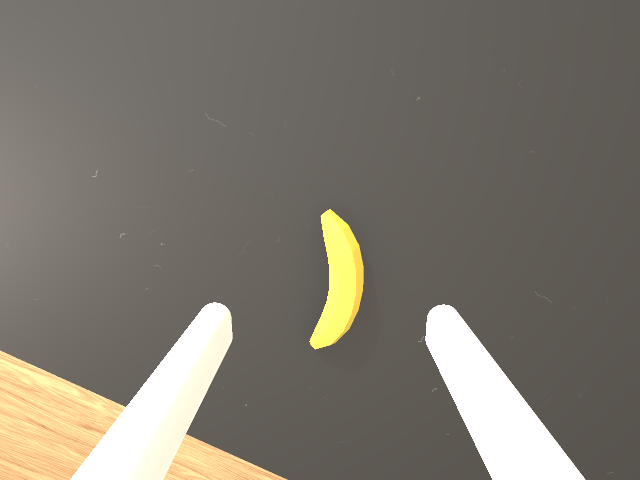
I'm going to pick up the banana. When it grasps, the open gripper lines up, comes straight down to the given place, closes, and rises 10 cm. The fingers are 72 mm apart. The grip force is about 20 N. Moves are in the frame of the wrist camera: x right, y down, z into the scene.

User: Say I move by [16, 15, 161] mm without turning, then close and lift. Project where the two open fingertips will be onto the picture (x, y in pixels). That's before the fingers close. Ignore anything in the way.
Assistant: [299, 298] and [389, 299]

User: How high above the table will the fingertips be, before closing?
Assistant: 7 mm

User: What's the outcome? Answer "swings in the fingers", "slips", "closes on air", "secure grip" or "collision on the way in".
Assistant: secure grip
